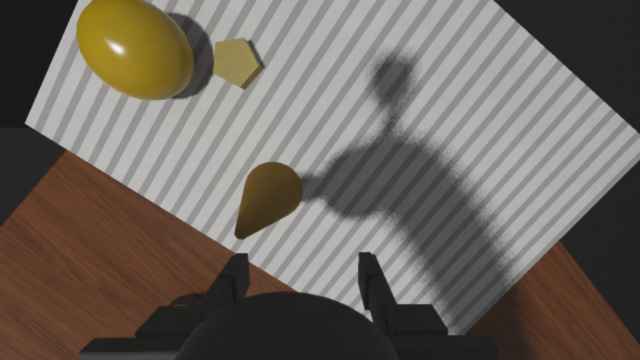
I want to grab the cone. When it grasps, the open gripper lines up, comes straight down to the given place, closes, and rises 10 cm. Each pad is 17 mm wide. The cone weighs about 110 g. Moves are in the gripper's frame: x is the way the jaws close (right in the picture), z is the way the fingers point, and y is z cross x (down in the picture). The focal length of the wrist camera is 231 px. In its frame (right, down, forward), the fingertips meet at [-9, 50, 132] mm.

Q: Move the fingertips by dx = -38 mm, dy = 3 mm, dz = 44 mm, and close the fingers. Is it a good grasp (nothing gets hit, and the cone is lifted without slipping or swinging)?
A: No.
